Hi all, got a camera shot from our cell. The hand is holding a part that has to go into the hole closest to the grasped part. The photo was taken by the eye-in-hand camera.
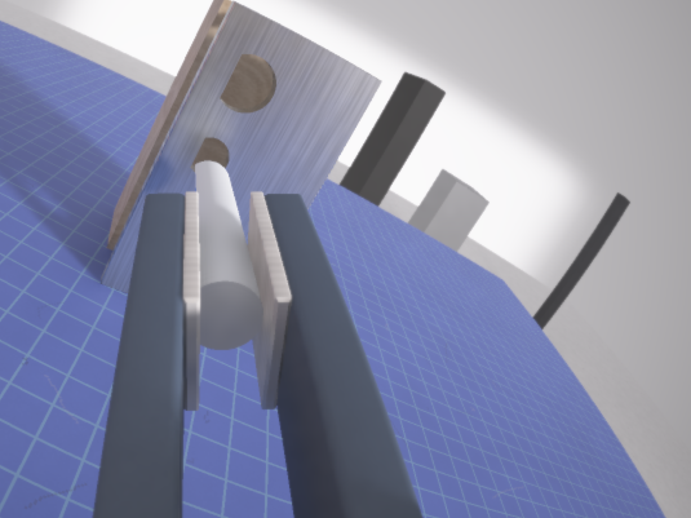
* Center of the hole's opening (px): (208, 157)
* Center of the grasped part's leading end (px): (207, 182)
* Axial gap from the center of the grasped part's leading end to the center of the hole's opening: 13.2 mm
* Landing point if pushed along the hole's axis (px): (204, 166)
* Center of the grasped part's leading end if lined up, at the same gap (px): (212, 172)

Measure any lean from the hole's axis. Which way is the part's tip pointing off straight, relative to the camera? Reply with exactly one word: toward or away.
away

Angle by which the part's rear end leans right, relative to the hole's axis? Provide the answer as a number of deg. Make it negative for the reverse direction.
-1

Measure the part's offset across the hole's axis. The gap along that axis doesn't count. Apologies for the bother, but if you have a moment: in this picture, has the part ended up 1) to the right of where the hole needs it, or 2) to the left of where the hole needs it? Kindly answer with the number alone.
2

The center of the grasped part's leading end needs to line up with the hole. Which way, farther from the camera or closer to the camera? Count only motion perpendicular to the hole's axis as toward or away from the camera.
Closer

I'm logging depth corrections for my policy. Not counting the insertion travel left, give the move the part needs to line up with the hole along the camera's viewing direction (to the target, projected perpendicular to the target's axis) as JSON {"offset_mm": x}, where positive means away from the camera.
{"offset_mm": -2.8}

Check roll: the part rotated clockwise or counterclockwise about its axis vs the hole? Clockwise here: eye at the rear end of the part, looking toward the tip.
Counterclockwise
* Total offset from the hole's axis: 3.4 mm
